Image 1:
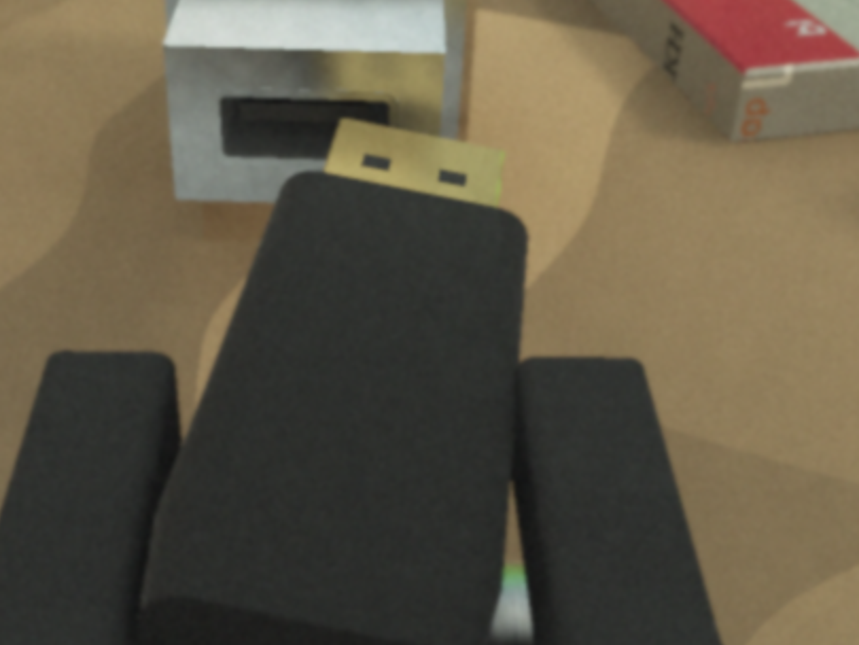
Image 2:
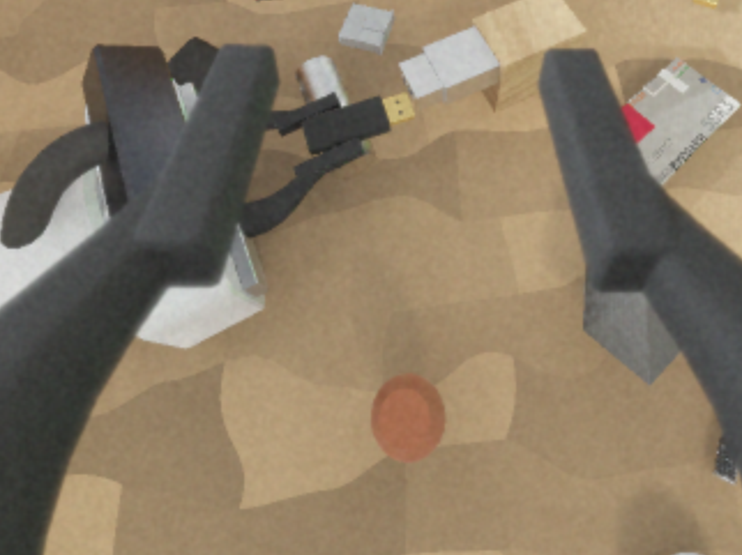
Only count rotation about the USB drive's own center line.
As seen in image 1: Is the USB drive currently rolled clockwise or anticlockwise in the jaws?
Clockwise
